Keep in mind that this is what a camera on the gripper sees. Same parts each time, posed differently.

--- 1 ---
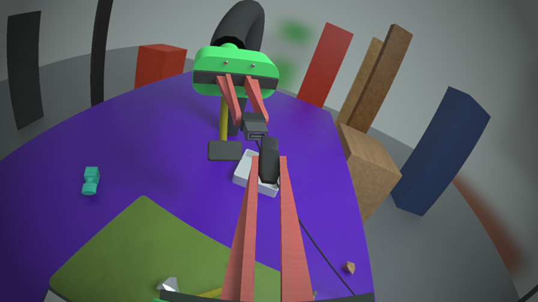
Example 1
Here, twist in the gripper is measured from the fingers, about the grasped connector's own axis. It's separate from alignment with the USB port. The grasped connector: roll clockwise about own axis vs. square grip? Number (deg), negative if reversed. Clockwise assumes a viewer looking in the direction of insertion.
+16
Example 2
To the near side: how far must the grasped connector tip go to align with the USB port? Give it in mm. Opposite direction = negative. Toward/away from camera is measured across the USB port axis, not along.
-4
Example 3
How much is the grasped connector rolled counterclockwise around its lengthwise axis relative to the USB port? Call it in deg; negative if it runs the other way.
0
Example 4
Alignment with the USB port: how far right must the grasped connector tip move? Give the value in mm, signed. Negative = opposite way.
-8
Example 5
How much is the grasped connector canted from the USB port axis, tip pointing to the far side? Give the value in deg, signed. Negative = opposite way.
-9

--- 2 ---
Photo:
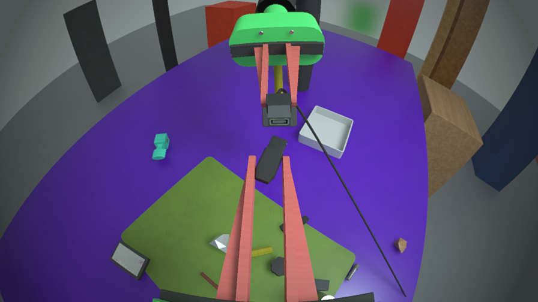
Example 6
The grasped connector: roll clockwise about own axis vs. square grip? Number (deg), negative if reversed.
+3
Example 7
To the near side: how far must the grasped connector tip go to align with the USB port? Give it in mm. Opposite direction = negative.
+6
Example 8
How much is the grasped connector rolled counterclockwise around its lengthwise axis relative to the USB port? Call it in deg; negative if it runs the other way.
-8
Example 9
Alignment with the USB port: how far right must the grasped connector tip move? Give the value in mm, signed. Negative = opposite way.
0
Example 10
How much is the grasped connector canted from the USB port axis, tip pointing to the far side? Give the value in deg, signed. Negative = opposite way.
0

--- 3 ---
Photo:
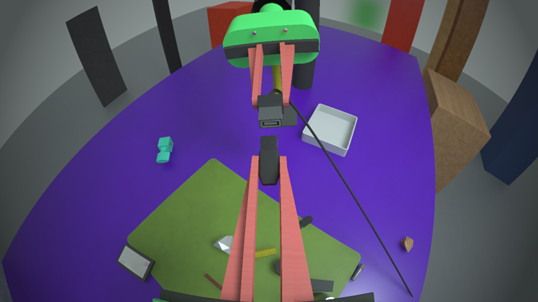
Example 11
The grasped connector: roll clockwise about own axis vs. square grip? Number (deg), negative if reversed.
-6
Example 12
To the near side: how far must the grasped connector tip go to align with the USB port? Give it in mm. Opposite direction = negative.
+5
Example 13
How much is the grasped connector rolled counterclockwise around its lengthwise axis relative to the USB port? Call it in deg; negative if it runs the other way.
-1
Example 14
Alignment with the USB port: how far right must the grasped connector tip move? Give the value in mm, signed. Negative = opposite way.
+1
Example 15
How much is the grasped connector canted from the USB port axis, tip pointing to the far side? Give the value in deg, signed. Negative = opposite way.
-8
